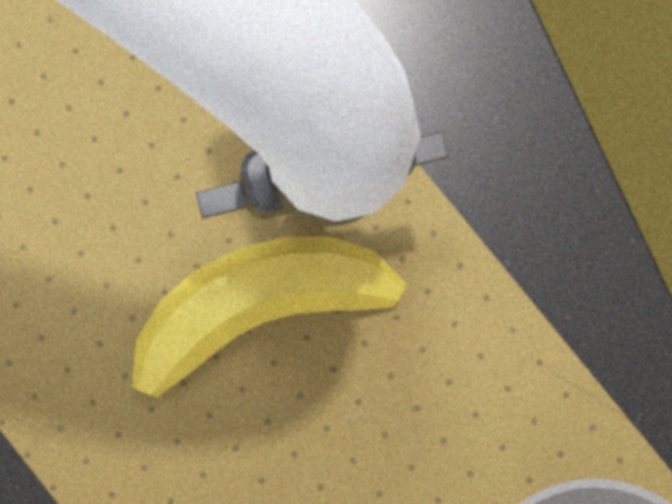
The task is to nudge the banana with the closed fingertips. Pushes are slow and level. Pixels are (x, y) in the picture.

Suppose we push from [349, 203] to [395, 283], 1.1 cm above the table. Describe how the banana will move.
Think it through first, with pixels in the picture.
In the picture, it goes mostly down.
The center of mass is at [256, 298].
The push's line passes right of the center of mass.
Pushing down, right of the center of mass, turns it clockwise.
Answer: It slides, and turns clockwise by about 15° (seen from above).
